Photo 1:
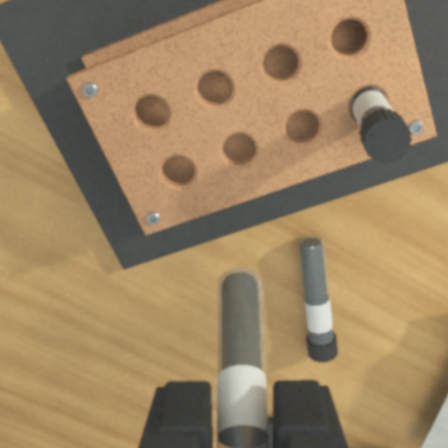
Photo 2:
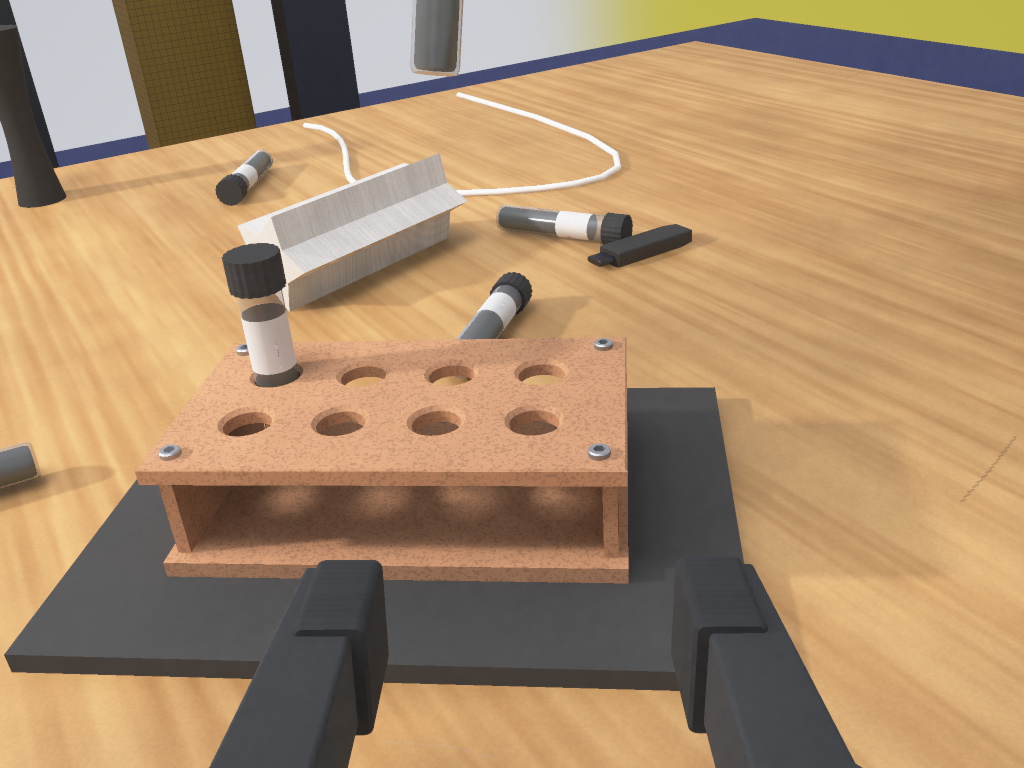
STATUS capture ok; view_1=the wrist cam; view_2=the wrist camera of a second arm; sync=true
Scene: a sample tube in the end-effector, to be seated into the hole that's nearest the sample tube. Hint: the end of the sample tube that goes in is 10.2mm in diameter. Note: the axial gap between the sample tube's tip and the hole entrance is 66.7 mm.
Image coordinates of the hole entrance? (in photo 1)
[239, 150]
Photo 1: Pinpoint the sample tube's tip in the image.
[239, 279]
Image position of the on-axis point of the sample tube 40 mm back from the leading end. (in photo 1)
[242, 433]
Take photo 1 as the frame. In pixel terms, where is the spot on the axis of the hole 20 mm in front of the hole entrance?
[239, 176]
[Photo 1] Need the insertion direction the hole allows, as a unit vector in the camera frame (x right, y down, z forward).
[0.01, -0.51, 0.86]
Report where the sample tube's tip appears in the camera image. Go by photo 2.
[434, 73]
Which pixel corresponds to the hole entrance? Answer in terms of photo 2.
[451, 372]
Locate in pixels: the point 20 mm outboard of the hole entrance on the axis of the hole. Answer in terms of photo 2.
[442, 294]
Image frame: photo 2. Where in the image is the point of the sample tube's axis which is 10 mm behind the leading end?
[437, 22]
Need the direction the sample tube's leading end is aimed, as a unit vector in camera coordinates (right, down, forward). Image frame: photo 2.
[-0.06, 0.97, 0.22]
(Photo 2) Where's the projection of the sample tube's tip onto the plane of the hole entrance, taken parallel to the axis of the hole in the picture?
[464, 360]
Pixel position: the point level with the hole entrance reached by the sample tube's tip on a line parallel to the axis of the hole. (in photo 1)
[238, 168]
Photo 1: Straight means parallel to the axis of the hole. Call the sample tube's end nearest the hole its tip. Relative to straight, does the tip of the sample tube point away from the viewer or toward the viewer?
toward
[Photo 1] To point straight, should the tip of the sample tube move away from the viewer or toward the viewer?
away
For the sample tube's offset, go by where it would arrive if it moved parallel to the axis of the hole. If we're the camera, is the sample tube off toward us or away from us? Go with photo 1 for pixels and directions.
away from us
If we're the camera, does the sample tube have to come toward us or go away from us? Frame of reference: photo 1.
toward us
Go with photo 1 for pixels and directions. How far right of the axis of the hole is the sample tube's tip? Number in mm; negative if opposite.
-0.2
